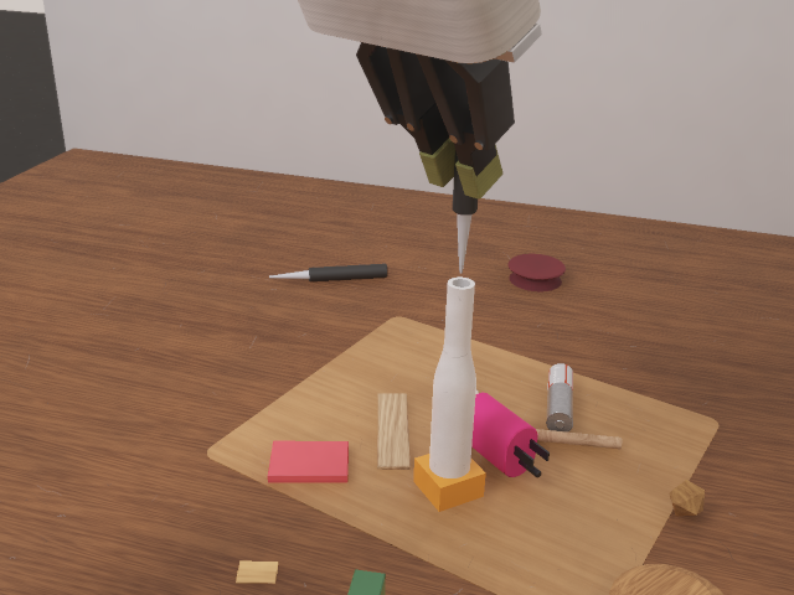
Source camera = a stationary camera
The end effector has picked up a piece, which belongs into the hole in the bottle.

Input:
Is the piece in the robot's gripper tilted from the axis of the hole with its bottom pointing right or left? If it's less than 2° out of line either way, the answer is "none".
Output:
none
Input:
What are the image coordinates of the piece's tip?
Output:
[460, 272]
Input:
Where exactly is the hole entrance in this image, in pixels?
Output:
[461, 283]
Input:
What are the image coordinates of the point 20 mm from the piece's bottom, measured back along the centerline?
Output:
[462, 239]
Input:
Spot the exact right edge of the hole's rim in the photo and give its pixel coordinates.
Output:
[470, 283]
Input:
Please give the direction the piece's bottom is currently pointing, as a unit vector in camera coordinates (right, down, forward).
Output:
[-0.02, 0.89, 0.45]
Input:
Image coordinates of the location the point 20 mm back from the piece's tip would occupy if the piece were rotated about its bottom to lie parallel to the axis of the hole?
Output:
[463, 239]
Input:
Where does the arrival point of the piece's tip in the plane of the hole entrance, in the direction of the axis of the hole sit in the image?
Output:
[460, 283]
